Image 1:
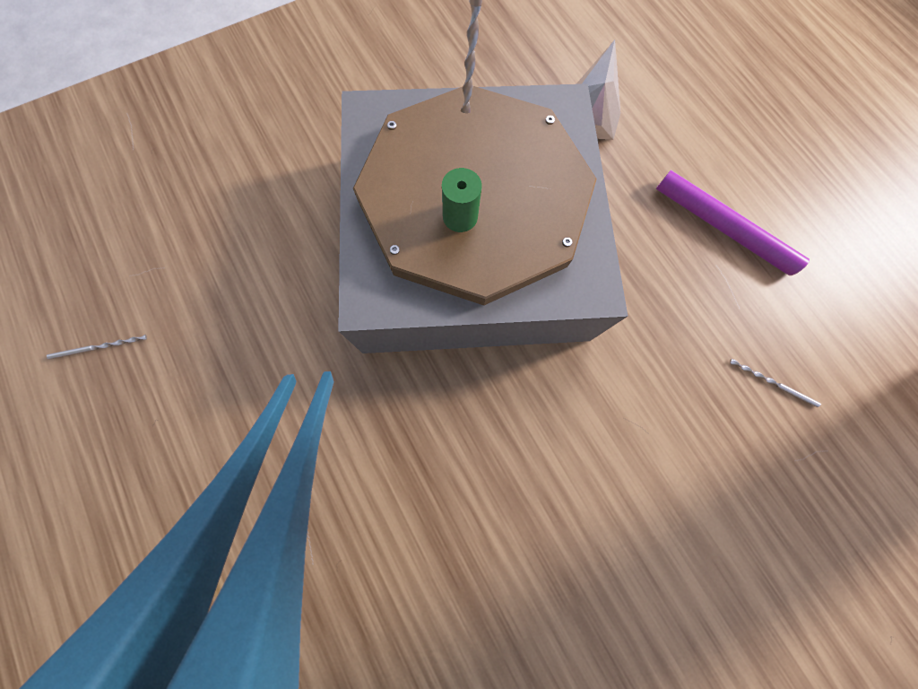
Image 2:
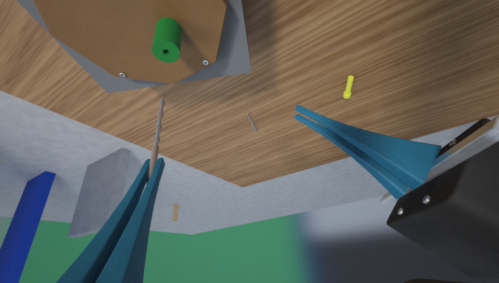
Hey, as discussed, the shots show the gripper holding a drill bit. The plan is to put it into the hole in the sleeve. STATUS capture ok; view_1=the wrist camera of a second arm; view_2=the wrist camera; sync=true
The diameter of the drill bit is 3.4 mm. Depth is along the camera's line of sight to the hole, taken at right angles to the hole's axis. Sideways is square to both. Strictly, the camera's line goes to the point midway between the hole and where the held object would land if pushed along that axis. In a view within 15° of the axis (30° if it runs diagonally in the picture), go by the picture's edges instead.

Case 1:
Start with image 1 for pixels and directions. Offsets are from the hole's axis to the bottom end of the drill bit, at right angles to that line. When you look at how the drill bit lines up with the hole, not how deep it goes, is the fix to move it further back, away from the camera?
Yes
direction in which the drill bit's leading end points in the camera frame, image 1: [-0.06, 0.23, 0.97]
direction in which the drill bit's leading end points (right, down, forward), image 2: [-0.08, -0.85, 0.52]
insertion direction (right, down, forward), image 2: [-0.08, -0.87, 0.48]
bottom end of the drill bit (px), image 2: (162, 99)
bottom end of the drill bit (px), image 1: (465, 111)
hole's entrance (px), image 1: (461, 185)
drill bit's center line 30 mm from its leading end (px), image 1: (474, 15)
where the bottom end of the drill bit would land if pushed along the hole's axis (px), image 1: (461, 188)
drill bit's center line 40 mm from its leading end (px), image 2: (154, 158)
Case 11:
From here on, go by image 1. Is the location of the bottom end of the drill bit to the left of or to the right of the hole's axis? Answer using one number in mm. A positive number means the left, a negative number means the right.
0
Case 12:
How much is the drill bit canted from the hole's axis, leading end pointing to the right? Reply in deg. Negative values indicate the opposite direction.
-2
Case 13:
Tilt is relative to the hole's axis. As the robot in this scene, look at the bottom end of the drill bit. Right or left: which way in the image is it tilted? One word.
left
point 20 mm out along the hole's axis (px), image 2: (163, 73)
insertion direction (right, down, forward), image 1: [-0.02, 0.23, 0.97]
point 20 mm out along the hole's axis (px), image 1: (463, 152)
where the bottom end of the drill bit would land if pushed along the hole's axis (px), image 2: (169, 52)
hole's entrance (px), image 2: (166, 52)
